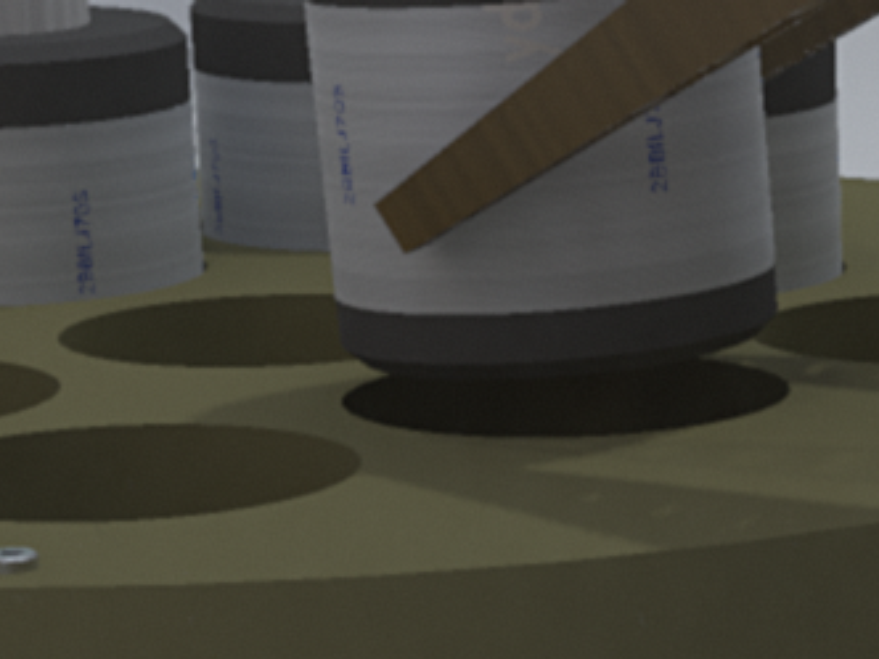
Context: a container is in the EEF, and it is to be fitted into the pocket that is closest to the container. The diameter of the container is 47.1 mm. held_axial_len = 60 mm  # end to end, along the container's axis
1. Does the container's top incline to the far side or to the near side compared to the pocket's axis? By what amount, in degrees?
Far side, 1°

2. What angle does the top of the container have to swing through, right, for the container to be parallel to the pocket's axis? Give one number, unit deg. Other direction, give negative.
3

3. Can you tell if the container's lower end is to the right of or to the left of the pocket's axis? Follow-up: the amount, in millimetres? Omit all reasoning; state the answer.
0 mm
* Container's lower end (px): (561, 343)
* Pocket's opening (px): (566, 393)
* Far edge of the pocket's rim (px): (565, 353)
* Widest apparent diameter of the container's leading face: 400 px
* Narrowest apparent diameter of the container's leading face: 63 px
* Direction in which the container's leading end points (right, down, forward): [0.06, 0.96, 0.29]
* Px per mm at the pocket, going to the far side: 1.7
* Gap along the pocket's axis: 5 mm
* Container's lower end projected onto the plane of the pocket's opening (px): (563, 393)
